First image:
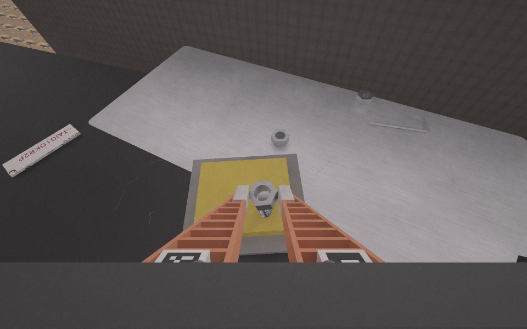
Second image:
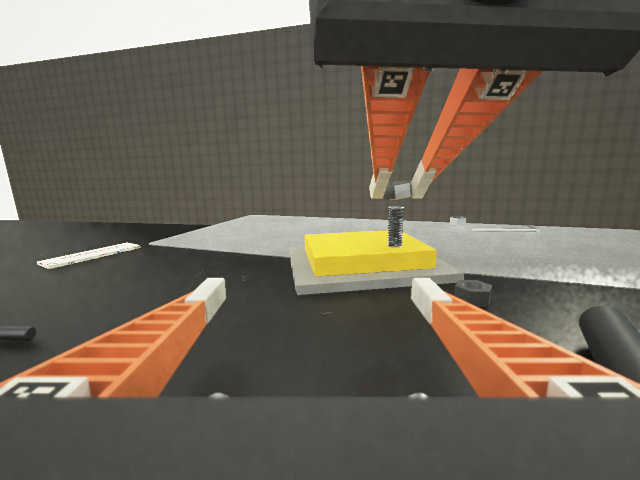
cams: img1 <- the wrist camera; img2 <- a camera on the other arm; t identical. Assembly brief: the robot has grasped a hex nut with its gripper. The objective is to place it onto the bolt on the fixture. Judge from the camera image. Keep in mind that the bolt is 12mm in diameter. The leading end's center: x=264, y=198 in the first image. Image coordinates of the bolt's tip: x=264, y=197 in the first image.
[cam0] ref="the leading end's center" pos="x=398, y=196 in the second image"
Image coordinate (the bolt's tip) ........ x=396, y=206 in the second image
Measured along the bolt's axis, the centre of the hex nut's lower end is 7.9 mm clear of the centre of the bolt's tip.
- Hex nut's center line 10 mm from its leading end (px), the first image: x=262, y=192
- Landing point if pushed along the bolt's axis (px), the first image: x=264, y=202
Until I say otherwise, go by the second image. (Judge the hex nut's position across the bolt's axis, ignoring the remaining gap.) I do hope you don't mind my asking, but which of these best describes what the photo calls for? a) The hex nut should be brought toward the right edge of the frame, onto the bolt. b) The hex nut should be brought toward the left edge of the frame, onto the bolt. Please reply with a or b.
b
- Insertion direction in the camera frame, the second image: [0.03, 0.97, 0.24]
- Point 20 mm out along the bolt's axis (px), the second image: x=396, y=180
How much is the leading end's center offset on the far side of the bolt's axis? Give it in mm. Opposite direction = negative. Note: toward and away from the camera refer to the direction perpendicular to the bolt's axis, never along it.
-3.7
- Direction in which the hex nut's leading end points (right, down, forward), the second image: [0.17, 0.94, 0.28]
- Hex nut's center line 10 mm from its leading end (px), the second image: x=396, y=183
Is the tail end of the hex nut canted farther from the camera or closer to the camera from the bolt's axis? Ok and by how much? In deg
4° closer
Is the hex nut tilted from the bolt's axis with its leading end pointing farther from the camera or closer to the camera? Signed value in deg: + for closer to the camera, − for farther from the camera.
-4
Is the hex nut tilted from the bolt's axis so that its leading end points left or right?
Right
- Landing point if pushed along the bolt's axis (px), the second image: x=398, y=207
